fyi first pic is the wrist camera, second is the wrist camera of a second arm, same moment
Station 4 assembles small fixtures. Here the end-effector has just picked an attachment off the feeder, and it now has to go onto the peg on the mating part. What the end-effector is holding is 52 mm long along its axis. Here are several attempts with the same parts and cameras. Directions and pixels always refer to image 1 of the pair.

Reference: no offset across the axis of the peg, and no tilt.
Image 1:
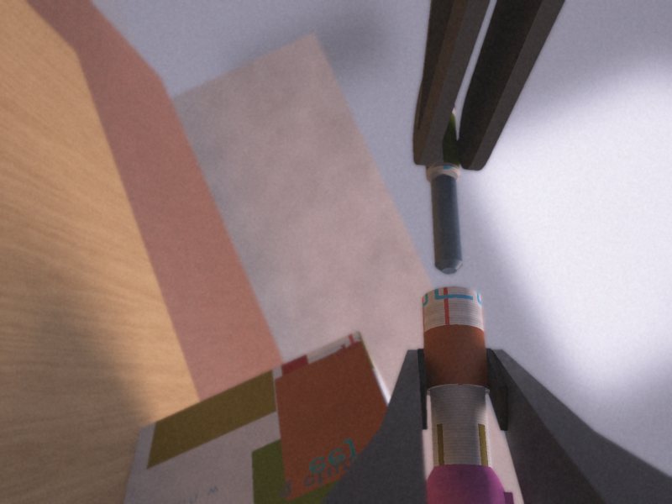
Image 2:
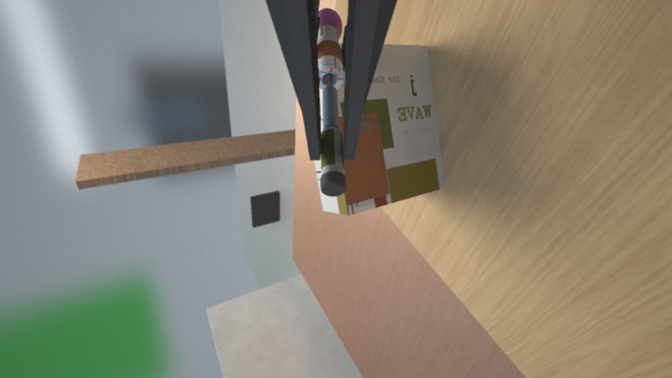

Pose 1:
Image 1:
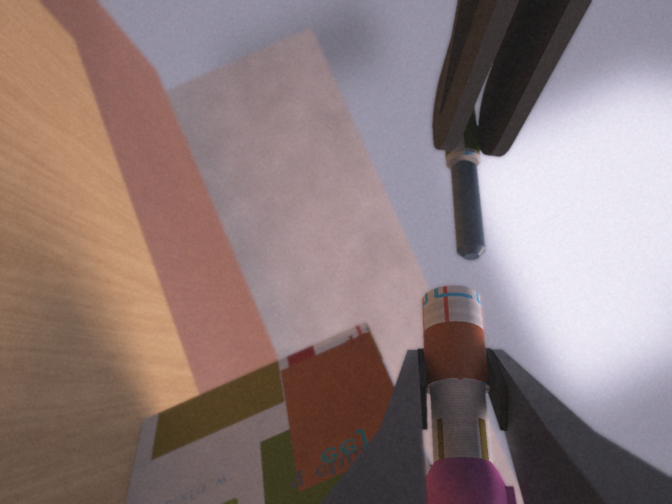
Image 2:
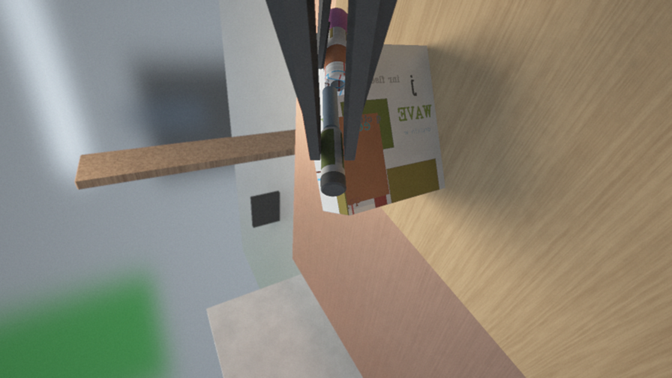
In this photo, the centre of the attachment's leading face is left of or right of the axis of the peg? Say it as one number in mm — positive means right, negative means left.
-5.3
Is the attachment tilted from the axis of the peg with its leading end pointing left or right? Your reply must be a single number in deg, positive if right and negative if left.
0
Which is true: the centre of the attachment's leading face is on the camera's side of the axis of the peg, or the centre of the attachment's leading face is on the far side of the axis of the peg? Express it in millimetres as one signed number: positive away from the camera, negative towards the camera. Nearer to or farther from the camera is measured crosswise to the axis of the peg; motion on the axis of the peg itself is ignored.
3.2
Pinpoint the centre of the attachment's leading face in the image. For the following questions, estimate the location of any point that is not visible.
(450, 298)
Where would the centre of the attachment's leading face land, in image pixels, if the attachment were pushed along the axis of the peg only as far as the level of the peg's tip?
(448, 265)
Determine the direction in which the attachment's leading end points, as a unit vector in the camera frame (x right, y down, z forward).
[0.05, -0.83, 0.55]

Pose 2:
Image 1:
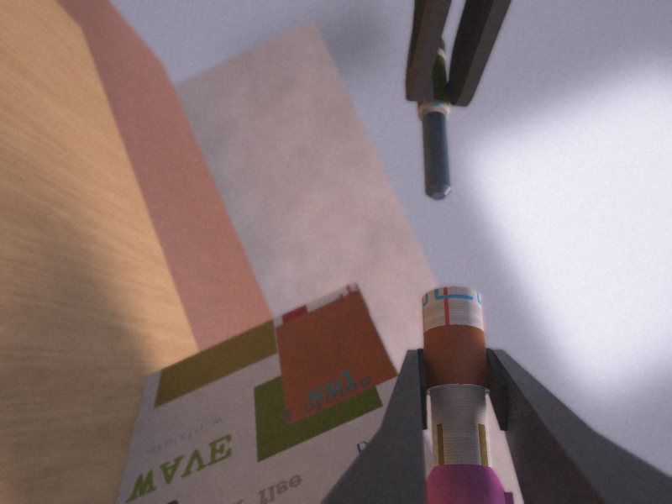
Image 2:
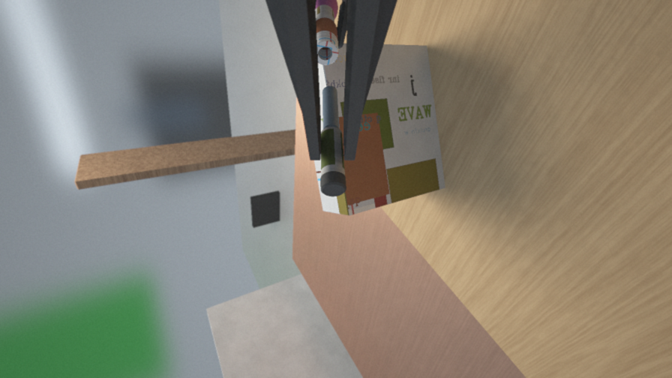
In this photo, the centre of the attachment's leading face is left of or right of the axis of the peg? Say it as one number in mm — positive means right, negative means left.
1.4
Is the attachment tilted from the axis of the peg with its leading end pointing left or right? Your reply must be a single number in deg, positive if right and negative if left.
0
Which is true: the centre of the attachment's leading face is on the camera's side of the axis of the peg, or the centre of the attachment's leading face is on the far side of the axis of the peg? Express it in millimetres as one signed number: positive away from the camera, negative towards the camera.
0.5
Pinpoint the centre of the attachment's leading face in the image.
(451, 297)
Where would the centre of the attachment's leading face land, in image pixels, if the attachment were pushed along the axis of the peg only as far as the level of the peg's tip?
(444, 197)
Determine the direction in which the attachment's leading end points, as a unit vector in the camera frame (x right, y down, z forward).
[0.04, -0.88, 0.48]

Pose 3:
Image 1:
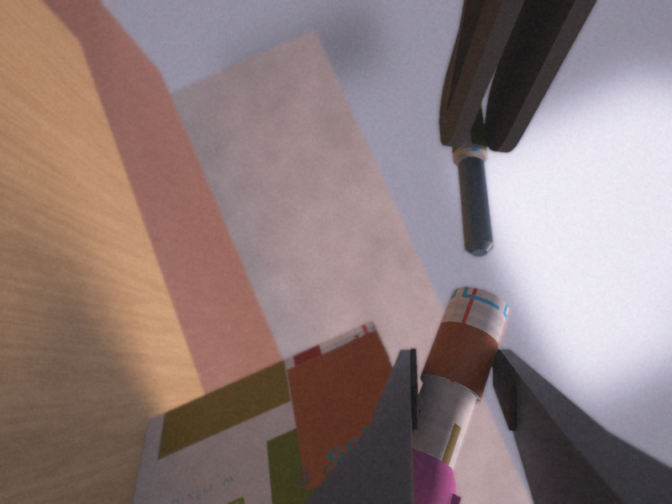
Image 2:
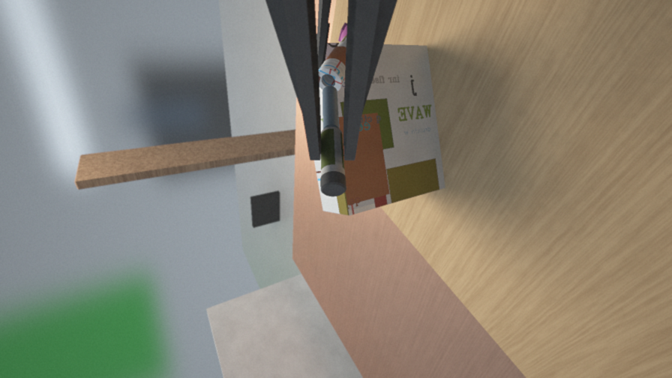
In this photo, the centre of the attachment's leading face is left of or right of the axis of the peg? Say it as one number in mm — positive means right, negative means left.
-0.8
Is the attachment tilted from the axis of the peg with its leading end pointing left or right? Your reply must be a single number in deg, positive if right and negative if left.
22
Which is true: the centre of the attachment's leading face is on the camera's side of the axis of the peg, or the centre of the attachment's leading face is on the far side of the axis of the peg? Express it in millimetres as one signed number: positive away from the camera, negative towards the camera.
3.3
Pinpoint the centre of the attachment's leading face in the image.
(480, 301)
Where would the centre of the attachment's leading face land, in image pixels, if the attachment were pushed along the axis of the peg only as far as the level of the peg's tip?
(476, 260)
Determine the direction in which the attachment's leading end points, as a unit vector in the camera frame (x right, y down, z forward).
[0.41, -0.82, 0.41]

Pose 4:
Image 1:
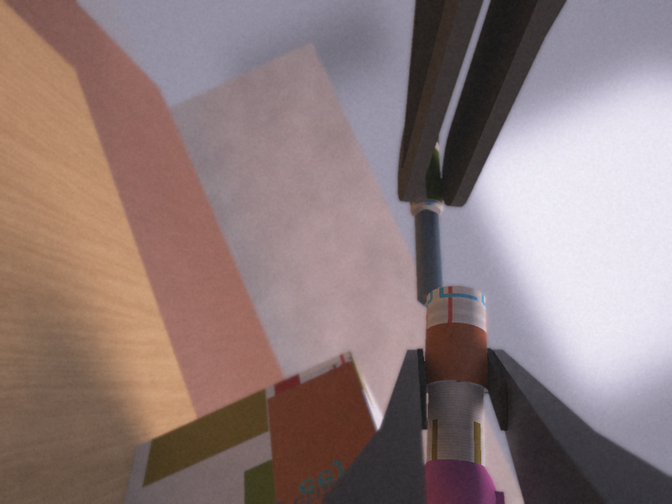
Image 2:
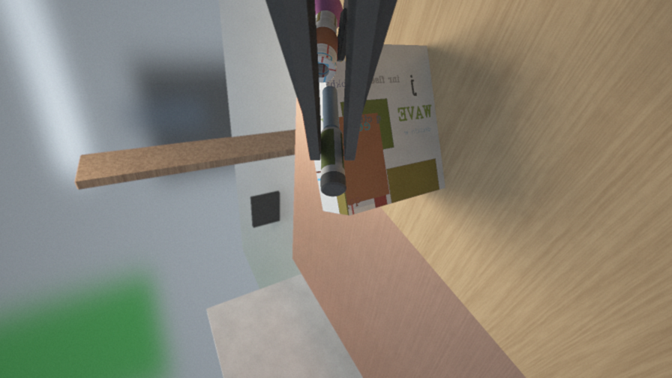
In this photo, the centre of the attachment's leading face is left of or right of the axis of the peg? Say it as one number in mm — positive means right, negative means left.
5.7
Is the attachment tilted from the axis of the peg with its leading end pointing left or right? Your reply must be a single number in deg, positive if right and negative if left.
4
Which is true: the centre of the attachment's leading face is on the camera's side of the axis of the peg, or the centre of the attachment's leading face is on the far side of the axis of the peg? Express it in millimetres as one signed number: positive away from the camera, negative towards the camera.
-7.2
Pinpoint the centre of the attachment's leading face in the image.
(456, 298)
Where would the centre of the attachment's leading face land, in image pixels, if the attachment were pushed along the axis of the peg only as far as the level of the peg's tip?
(455, 291)
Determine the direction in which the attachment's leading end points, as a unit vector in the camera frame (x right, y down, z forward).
[0.11, -0.85, 0.51]

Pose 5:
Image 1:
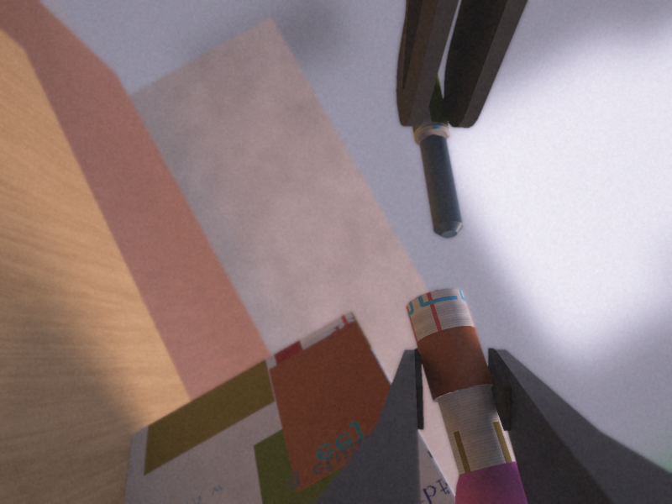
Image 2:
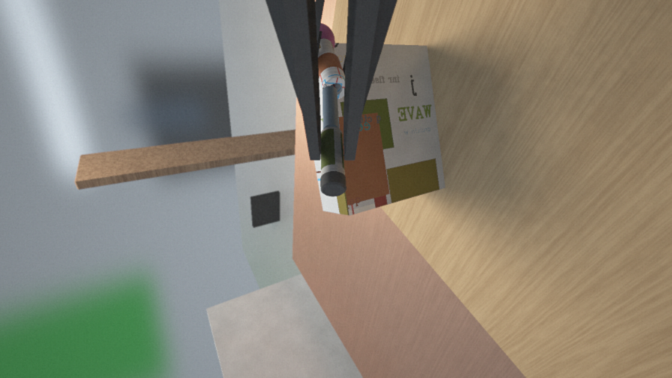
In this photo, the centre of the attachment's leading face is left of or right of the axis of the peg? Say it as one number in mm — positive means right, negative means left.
-5.5
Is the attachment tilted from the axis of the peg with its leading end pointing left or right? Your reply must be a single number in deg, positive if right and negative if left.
-8
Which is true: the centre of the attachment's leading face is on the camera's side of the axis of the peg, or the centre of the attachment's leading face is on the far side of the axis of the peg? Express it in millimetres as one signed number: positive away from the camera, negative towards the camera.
7.7
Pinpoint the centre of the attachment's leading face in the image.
(433, 299)
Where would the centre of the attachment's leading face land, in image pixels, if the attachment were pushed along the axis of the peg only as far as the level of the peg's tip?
(426, 254)
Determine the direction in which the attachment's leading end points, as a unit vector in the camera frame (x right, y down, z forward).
[-0.21, -0.88, 0.42]
